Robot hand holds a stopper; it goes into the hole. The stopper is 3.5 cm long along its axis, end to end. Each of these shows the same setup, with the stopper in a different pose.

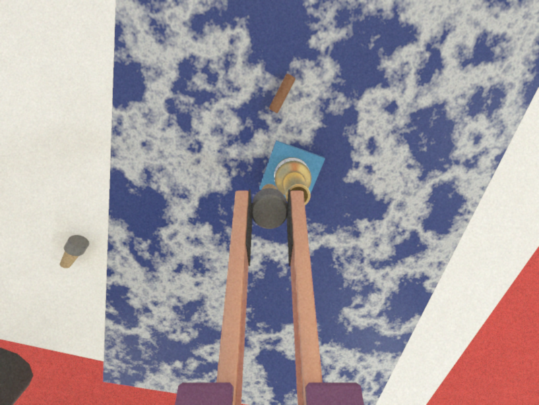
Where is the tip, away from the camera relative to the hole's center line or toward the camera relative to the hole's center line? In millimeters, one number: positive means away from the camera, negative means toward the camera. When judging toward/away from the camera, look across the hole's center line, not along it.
-14
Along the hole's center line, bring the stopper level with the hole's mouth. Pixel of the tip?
(269, 181)
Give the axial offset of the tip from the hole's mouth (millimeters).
24

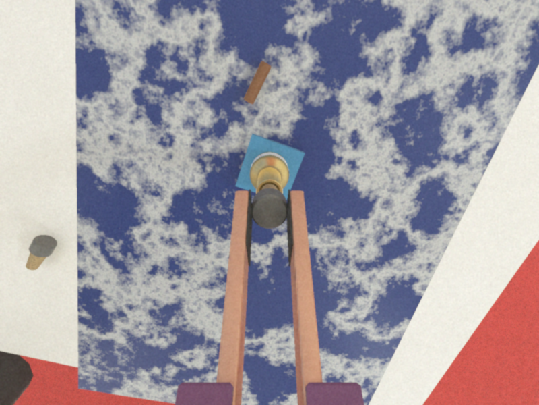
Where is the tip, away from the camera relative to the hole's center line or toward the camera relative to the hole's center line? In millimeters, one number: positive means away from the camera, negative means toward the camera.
-3
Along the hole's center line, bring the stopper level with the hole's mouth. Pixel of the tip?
(269, 187)
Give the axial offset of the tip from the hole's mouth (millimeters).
9

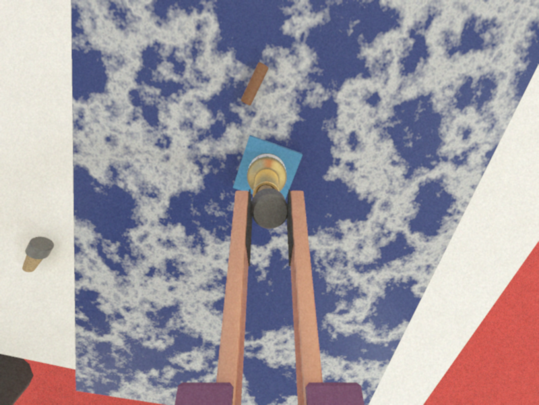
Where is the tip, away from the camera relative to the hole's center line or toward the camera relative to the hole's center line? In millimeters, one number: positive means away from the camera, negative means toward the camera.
-4
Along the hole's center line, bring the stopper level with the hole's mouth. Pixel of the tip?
(265, 189)
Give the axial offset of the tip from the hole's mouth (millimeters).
7

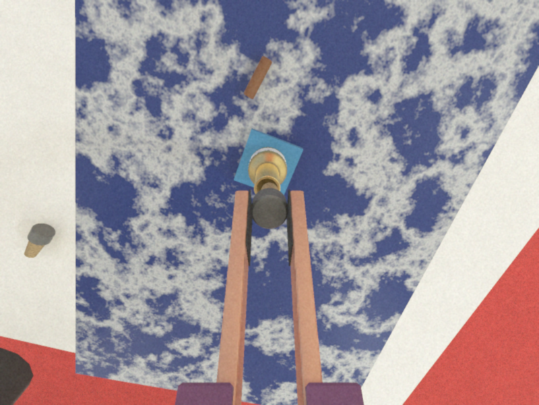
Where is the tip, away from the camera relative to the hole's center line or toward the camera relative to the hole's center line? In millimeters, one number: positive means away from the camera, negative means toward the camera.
-3
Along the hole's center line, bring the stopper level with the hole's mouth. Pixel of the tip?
(269, 184)
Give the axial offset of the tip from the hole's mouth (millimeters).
12

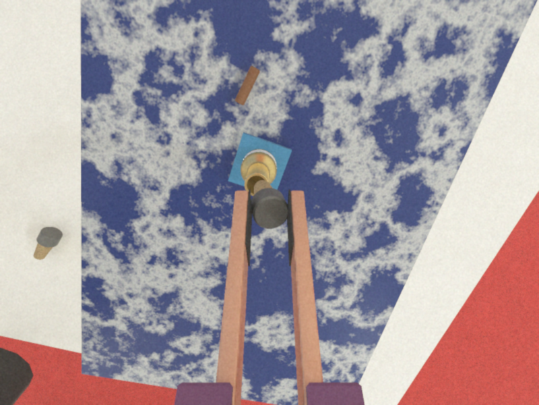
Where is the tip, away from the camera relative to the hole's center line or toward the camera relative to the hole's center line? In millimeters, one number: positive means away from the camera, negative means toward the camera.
-8
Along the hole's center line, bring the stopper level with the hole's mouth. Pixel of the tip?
(263, 175)
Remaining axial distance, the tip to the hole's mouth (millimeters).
Unclear from this far: about 18 to 40 mm. A closer look would help.

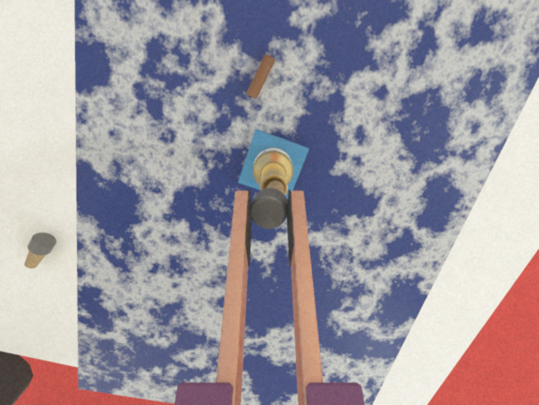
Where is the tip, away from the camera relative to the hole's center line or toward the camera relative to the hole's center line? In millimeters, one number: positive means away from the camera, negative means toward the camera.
-1
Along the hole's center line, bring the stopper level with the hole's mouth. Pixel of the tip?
(275, 186)
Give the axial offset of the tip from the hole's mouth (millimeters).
5

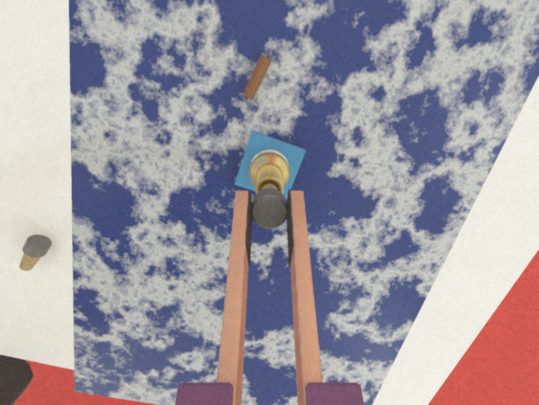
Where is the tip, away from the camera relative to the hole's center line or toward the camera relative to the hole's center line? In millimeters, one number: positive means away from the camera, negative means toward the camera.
0
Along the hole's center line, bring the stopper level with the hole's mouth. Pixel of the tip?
(269, 190)
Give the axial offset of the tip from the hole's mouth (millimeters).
3

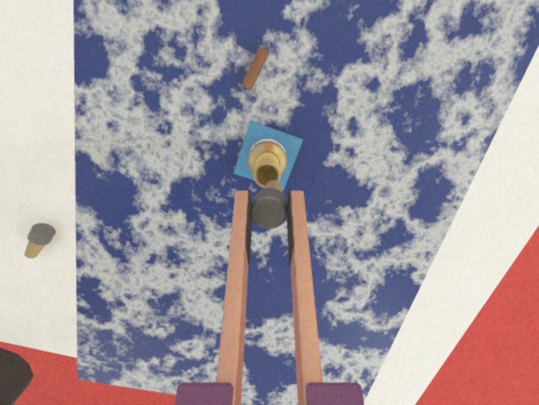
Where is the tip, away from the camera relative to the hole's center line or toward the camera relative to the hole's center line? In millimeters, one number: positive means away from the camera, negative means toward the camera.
+5
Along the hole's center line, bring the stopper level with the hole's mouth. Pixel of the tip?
(273, 182)
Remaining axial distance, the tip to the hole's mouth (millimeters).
Unclear when looking along the axis: about 2 to 22 mm. A side view would help.
